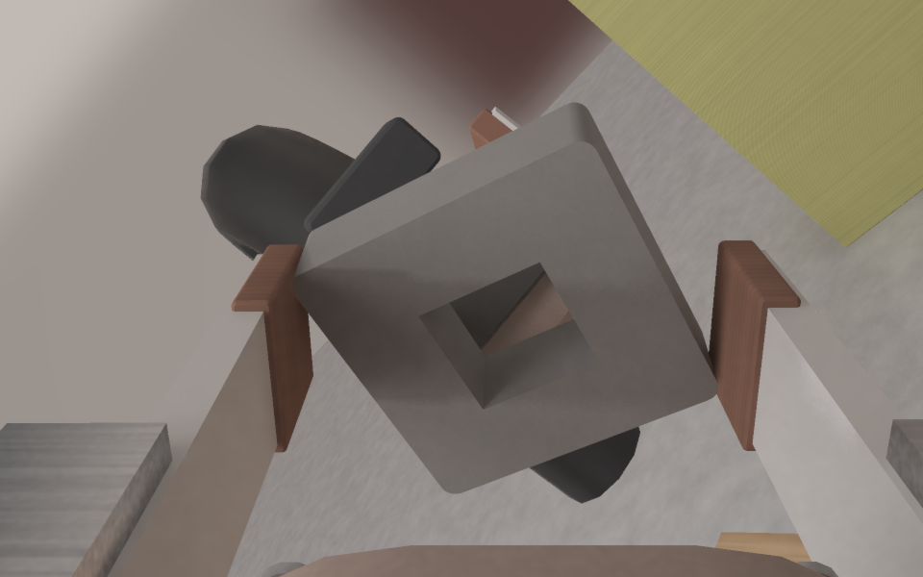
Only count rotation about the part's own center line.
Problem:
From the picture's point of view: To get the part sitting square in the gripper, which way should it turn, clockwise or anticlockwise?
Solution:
Clockwise
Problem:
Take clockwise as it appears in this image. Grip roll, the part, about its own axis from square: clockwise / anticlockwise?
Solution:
Anticlockwise
